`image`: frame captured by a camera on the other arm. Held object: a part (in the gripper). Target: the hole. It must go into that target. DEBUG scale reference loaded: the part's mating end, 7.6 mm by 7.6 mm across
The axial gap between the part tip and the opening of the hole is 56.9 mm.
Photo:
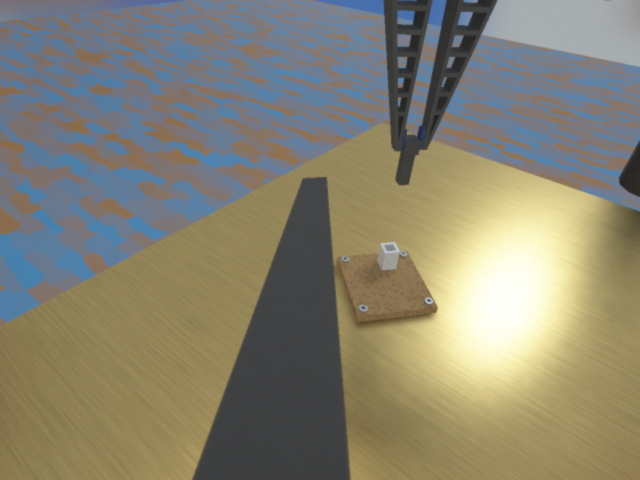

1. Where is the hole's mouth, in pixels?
x=390, y=247
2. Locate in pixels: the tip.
x=401, y=182
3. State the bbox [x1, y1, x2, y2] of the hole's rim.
[383, 244, 396, 251]
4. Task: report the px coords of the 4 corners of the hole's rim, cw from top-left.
x=383, y=244, x=393, y=244, x=396, y=250, x=386, y=251
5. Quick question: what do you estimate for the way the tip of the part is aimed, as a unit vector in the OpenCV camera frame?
[-0.06, 0.78, 0.62]
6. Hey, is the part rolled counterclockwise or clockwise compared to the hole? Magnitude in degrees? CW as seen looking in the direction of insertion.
Hard to tell from this view: somewhere between 4 degrees clockwise and 36 degrees counterclockwise. I'd look again from closer, or from another side.
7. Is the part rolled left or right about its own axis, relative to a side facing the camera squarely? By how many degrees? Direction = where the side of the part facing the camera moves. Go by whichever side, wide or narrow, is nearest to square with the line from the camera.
Hard to tell from this view: probably between 5 degrees left and 35 degrees right. A closer look or another angle would help.
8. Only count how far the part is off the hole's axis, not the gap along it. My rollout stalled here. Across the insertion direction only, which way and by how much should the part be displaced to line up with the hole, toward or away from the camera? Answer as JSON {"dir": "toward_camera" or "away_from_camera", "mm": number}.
{"dir": "toward_camera", "mm": 2.8}
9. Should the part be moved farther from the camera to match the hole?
No
